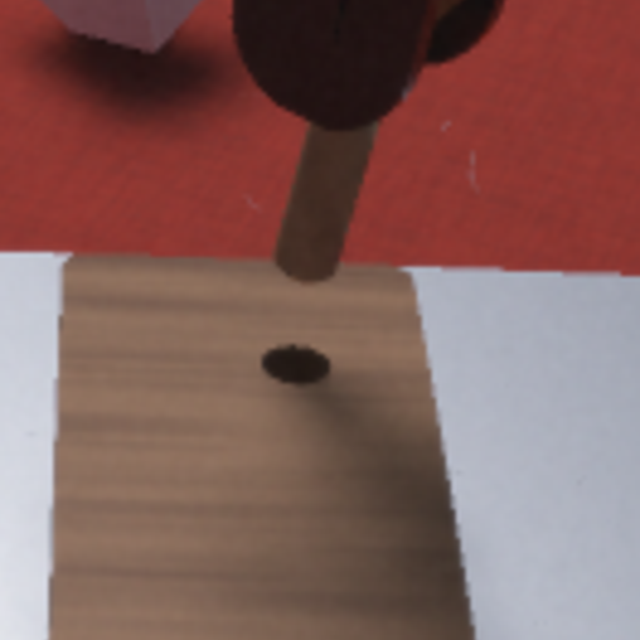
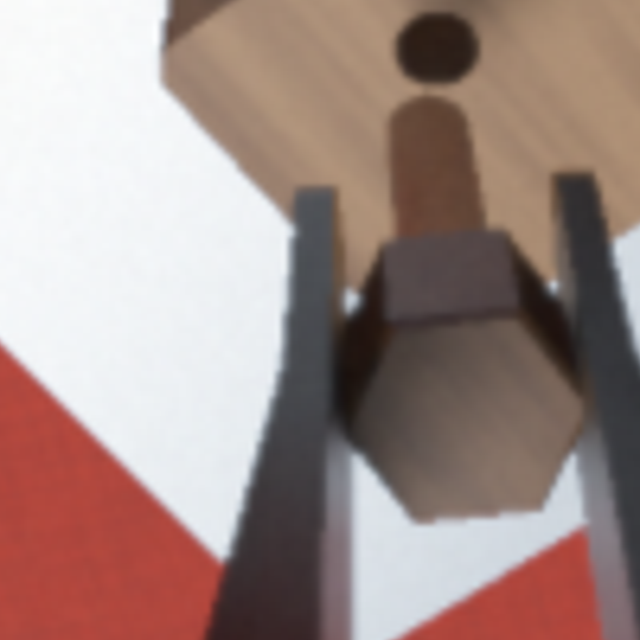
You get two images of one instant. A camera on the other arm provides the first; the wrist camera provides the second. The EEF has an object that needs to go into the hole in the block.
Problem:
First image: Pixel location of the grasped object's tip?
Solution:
(302, 267)
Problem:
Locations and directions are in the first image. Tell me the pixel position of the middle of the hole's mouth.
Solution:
(296, 364)
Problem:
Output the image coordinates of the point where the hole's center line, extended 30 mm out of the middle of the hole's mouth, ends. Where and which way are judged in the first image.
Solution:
(322, 69)
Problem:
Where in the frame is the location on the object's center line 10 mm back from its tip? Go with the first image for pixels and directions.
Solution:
(328, 178)
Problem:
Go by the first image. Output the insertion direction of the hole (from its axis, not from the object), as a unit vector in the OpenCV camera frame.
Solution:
[0.02, 0.83, 0.56]
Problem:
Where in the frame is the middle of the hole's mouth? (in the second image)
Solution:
(436, 49)
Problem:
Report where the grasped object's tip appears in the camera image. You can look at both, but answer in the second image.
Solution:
(427, 130)
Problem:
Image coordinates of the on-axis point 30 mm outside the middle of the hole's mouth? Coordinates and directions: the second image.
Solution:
(460, 298)
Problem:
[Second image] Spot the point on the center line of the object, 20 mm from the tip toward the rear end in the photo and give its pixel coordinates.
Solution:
(444, 252)
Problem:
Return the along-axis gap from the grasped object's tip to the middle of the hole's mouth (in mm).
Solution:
9.5
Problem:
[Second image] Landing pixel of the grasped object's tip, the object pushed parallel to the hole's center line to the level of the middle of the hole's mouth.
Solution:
(421, 60)
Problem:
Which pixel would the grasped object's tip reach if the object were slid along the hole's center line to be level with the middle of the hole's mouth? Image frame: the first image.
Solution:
(294, 356)
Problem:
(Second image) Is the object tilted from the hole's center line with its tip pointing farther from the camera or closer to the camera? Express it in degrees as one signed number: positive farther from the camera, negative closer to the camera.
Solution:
10.4
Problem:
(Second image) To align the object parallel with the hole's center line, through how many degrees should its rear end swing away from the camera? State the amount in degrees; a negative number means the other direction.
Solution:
10.4
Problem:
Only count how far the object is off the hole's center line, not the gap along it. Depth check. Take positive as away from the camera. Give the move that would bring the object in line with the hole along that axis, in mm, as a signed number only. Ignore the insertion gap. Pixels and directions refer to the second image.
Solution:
-0.8
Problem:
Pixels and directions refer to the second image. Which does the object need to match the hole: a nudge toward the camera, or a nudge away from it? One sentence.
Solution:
It needs a nudge toward the camera.
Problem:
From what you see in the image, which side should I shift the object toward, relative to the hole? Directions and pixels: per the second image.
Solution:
The right
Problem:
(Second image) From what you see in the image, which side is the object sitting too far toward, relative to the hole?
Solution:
The left
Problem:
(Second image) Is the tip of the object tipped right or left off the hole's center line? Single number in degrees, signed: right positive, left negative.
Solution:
-1.2
